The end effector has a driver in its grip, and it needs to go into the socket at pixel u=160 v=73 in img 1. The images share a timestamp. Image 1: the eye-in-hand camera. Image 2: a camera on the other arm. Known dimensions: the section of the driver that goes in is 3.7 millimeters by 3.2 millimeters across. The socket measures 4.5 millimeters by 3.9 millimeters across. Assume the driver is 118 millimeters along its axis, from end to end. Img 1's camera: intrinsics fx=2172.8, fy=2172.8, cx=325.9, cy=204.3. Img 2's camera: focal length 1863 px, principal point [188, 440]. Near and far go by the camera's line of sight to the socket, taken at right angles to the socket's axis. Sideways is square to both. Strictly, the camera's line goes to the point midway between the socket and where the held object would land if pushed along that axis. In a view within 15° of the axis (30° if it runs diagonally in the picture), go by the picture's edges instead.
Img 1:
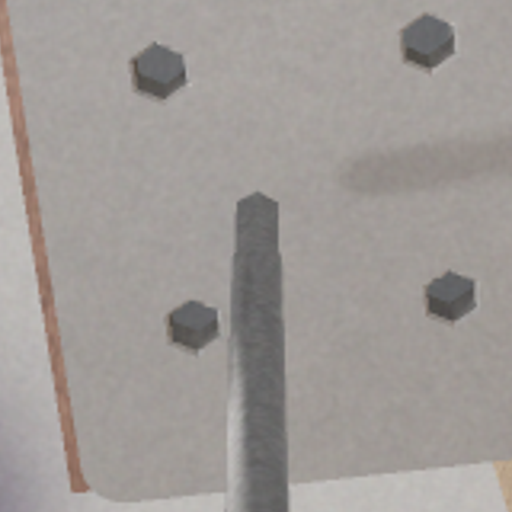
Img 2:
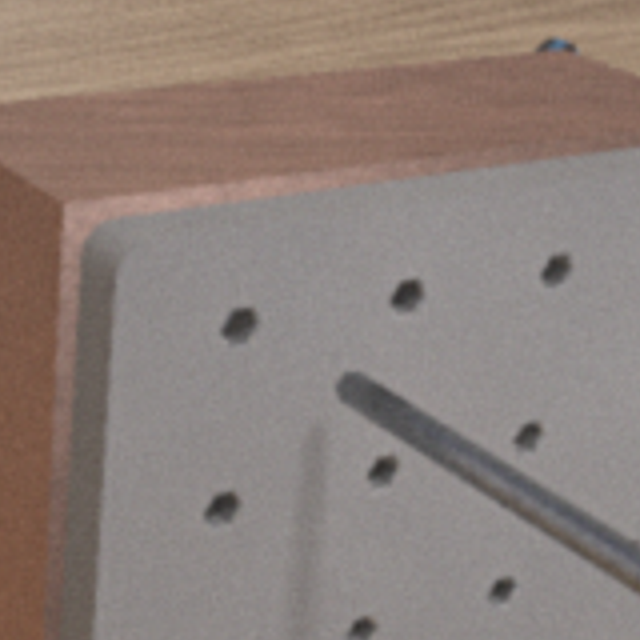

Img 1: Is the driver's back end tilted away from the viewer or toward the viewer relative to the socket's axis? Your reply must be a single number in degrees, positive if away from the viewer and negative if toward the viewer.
+1
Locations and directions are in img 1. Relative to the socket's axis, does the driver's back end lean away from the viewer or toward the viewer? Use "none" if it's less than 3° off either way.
none
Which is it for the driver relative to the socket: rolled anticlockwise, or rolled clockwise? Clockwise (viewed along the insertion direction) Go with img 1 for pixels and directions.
clockwise
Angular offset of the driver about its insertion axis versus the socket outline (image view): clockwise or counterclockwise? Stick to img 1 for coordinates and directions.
clockwise
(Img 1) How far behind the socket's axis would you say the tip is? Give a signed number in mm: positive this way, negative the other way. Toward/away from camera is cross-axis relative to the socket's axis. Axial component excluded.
+9
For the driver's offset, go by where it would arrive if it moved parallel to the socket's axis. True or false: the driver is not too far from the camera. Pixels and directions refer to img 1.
False
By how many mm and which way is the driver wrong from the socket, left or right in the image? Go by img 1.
8 mm right
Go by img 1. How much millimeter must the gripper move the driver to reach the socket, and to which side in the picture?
8 mm to the left
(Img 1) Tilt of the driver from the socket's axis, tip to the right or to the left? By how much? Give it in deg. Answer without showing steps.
1° right
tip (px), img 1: [257, 212]
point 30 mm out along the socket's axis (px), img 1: [146, 208]
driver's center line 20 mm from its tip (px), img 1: [257, 319]
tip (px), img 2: [347, 384]
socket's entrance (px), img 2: [407, 298]
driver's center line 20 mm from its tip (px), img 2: [471, 463]
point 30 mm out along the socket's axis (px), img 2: [605, 410]
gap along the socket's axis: 5 mm
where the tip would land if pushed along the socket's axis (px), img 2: [321, 368]
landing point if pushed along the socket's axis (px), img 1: [256, 192]
